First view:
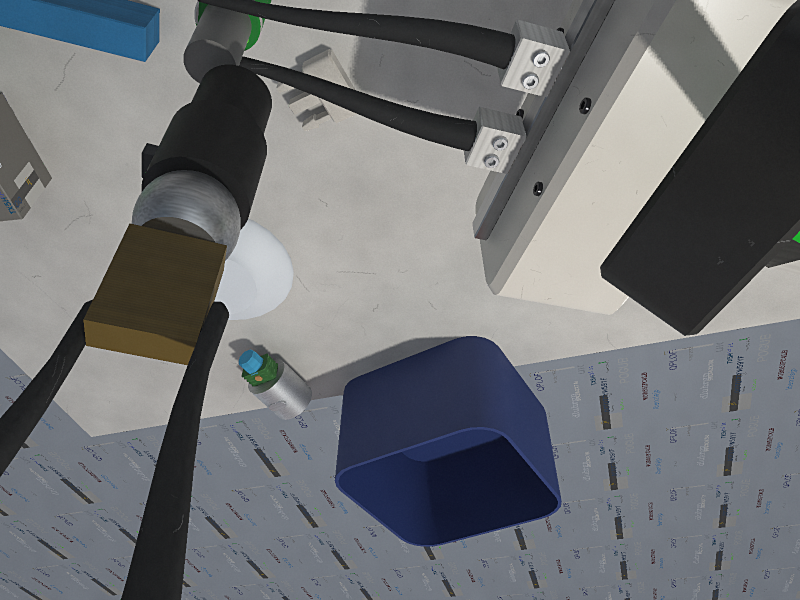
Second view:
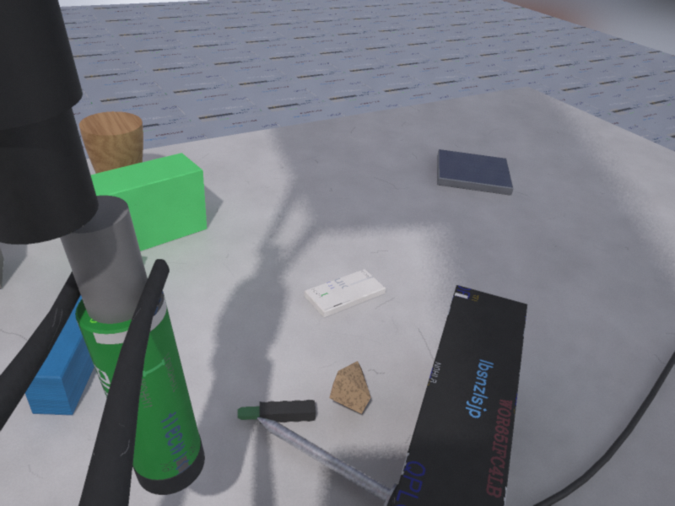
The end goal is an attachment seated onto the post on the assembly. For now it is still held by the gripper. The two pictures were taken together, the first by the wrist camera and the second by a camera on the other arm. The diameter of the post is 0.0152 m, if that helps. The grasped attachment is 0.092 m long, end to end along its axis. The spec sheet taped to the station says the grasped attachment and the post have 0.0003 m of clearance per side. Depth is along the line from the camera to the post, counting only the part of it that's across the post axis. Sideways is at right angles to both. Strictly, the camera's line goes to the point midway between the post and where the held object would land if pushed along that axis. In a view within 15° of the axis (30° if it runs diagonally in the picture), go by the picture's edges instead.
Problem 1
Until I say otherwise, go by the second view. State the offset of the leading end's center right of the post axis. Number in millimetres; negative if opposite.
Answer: -8.9

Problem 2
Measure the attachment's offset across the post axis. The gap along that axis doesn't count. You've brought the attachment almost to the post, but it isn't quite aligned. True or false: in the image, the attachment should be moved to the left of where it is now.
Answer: False

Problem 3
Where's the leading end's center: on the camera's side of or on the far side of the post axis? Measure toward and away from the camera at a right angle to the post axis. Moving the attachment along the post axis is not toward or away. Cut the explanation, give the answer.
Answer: Camera's side

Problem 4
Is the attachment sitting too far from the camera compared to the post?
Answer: No
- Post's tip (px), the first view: (209, 64)
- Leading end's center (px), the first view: (236, 97)
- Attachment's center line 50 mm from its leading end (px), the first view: (193, 207)
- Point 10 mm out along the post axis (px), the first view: (202, 82)
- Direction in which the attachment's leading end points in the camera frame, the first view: [0.04, -0.73, 0.68]
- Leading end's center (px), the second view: (42, 215)
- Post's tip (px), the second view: (91, 213)
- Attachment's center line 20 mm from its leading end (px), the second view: (8, 118)
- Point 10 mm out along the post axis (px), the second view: (79, 172)
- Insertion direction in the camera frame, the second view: [0.00, 0.80, 0.59]
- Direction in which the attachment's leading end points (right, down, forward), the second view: [-0.01, 0.81, 0.58]
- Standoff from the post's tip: 5.5 mm
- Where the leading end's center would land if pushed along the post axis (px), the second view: (51, 237)
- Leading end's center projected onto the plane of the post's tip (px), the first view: (239, 87)
